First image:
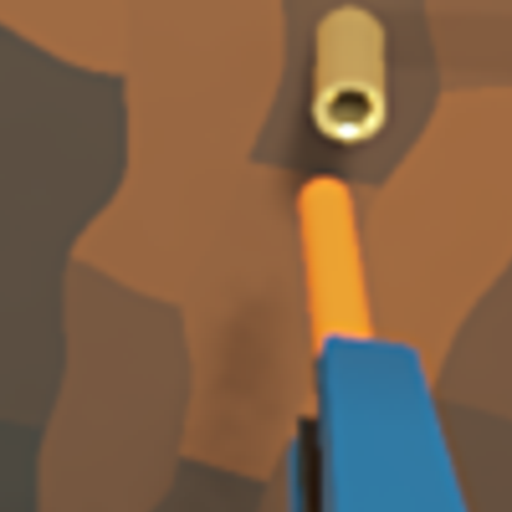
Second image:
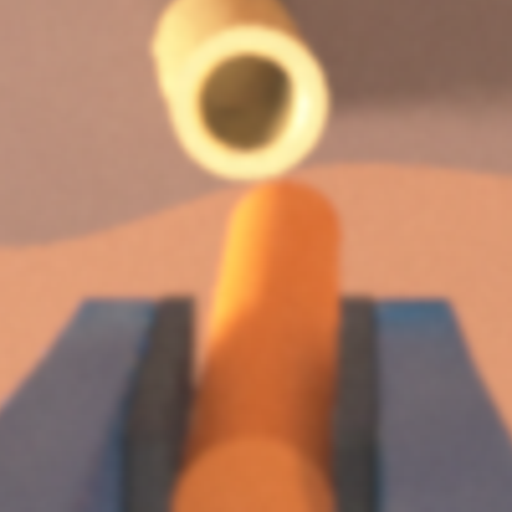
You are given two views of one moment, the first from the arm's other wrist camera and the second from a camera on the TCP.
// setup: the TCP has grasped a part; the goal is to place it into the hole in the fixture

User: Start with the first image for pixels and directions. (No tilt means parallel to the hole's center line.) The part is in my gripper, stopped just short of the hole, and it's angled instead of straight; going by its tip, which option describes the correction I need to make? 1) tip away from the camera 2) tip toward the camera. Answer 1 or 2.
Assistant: 2
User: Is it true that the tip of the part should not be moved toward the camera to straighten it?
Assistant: No
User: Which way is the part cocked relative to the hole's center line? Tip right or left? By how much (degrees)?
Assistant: 4.1° left
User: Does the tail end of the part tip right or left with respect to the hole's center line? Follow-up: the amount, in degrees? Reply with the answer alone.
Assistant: 4.1° right
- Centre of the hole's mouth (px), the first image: [350, 110]
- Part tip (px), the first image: [324, 201]
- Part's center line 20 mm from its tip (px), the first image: [334, 272]
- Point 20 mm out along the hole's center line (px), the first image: [351, 179]
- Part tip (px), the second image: [286, 234]
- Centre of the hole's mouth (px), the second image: [248, 103]
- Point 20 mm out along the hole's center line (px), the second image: [270, 156]
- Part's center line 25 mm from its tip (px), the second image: [278, 307]
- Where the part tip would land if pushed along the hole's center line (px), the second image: [256, 156]
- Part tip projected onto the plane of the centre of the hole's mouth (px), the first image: [325, 108]
